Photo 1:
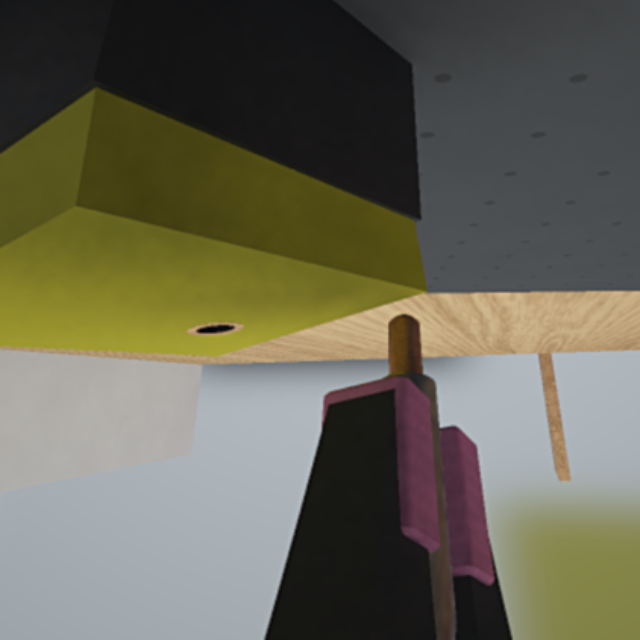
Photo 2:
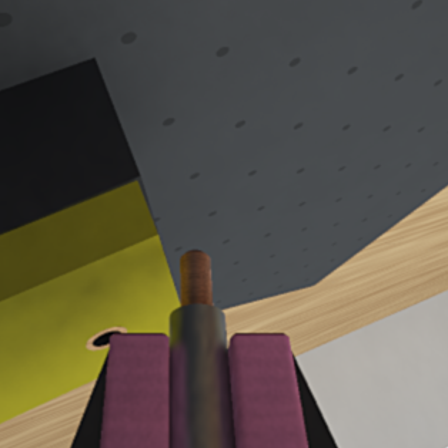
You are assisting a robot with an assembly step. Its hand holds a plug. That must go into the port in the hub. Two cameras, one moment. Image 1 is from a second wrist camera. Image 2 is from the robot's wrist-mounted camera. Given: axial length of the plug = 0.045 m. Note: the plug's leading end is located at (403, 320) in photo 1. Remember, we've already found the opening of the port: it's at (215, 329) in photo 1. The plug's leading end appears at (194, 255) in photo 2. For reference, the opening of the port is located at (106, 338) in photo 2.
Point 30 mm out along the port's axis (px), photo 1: (210, 568)
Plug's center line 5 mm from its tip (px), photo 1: (404, 348)
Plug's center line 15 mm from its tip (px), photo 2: (198, 343)
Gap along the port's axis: 2.0 mm
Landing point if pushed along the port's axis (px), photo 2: (190, 245)
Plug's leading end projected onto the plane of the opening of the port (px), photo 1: (401, 307)

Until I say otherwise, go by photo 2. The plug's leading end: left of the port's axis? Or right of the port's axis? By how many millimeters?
21.0 mm right

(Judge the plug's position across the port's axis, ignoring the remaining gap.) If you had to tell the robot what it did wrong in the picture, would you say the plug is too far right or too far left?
I'd say it's too far right.

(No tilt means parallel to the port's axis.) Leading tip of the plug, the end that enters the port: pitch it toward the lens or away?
Toward the lens

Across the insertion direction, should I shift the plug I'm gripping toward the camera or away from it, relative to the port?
I should shift it away from the camera.

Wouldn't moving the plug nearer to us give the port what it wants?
No

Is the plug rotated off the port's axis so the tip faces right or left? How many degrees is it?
20 degrees right

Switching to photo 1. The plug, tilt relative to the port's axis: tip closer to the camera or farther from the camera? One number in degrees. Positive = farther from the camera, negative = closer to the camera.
18

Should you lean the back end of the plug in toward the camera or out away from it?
away
